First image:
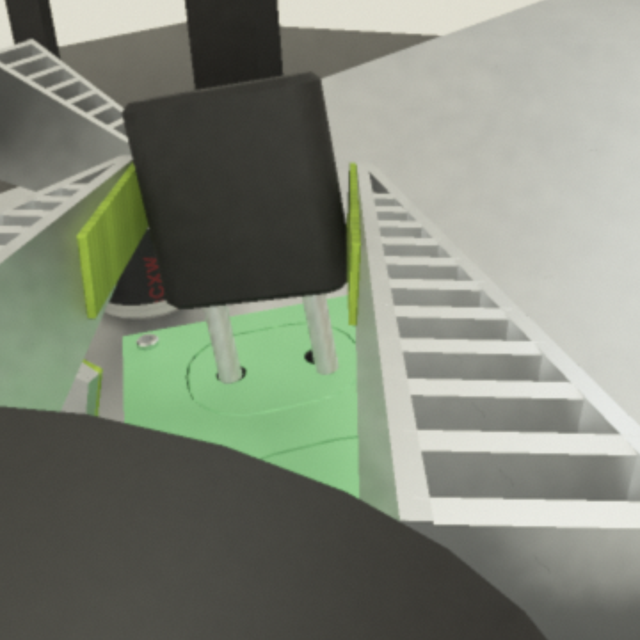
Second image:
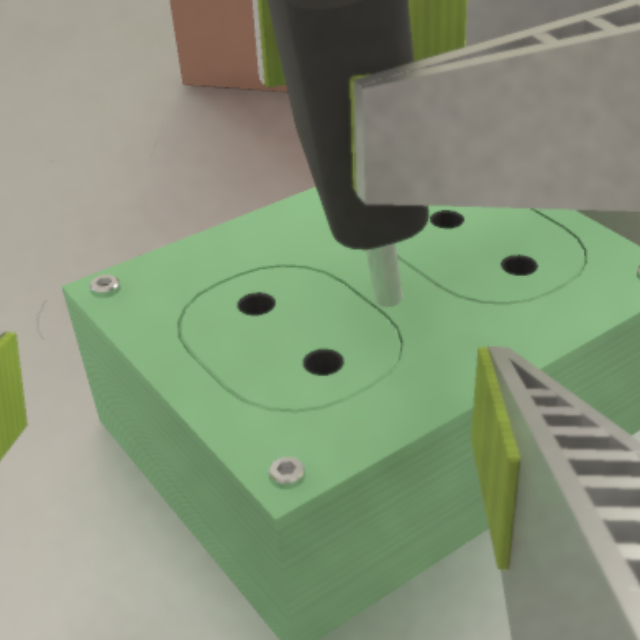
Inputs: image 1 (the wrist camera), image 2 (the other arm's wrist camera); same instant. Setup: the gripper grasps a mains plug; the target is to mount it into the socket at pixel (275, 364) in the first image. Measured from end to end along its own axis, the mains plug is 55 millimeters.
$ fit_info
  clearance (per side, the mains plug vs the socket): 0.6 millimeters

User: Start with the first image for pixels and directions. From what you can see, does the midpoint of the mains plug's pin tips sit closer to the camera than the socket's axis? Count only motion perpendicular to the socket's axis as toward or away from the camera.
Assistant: yes
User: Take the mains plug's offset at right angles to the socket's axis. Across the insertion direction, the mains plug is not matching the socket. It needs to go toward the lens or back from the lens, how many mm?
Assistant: Back from the lens, 16 mm.
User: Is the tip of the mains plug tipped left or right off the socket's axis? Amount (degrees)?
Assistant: right, 6°
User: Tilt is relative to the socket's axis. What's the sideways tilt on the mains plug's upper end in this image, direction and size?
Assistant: Left, 6°
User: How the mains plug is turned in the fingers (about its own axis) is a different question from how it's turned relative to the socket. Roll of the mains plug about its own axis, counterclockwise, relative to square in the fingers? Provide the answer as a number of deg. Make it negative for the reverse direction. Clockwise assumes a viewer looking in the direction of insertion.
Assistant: -9
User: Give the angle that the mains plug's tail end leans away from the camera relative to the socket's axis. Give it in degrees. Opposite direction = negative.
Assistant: 10
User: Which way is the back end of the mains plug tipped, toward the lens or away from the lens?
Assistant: Away from the lens
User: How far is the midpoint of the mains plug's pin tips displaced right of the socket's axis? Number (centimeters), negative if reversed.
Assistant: 0.1
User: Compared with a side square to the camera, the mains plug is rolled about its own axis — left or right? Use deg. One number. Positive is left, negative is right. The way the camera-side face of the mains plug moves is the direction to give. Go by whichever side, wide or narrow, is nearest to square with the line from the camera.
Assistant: 18
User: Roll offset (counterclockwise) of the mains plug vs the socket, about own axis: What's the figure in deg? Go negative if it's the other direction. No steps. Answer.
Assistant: -24
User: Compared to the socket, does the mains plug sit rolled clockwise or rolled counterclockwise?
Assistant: clockwise
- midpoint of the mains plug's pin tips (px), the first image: (279, 375)
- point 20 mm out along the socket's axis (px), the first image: (268, 282)
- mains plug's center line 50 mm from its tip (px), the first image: (225, 114)
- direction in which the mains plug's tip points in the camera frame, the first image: [0.17, 0.96, 0.22]
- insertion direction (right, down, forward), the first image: [0.04, 0.93, 0.37]
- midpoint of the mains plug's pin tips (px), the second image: (373, 257)
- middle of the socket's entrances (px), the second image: (288, 331)
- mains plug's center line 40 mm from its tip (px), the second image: (336, 31)
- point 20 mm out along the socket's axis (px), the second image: (278, 223)
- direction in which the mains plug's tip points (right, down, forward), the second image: [0.11, 0.61, 0.79]
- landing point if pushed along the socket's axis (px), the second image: (374, 300)
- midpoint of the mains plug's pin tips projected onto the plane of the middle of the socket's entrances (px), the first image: (282, 411)
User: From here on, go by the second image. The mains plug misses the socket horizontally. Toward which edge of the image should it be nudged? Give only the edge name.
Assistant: left
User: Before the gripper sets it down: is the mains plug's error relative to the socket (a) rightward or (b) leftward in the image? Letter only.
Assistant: a
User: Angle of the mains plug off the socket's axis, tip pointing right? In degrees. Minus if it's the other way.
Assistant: 7
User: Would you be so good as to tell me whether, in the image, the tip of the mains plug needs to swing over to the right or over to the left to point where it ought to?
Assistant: It needs to swing 7° over to the left.
